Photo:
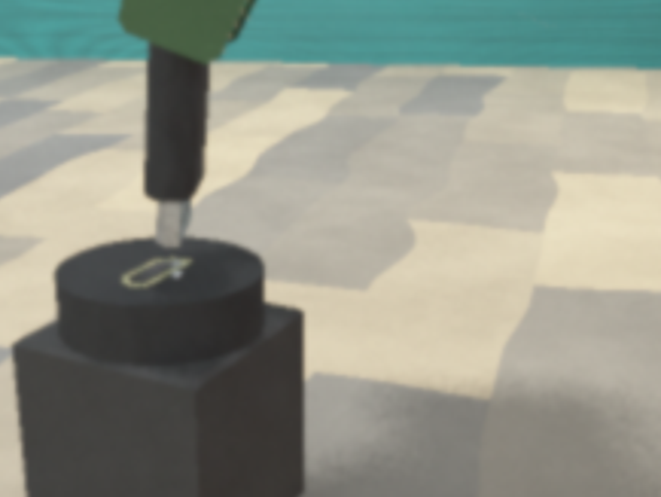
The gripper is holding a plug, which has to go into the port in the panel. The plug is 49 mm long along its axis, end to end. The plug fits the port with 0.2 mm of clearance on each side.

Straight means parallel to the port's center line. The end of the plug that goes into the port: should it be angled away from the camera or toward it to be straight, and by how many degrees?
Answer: Toward the camera, 4°
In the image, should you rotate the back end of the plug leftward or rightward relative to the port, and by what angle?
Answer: Leftward, 4°
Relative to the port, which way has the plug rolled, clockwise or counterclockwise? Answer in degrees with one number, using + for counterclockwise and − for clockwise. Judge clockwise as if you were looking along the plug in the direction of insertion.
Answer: +23
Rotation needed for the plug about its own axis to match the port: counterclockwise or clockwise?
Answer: clockwise
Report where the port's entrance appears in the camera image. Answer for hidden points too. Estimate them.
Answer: (153, 271)
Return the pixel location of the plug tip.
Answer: (172, 233)
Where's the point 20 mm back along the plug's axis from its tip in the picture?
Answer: (177, 126)
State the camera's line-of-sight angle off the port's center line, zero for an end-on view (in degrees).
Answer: 71 deg
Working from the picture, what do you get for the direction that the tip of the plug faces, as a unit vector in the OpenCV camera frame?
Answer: [-0.04, 0.92, 0.40]
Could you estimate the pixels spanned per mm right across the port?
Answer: 5.4
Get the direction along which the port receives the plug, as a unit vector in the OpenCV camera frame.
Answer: [0.04, 0.94, 0.33]
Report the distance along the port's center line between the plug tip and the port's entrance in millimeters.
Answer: 7.9 mm
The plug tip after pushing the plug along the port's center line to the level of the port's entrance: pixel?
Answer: (174, 274)
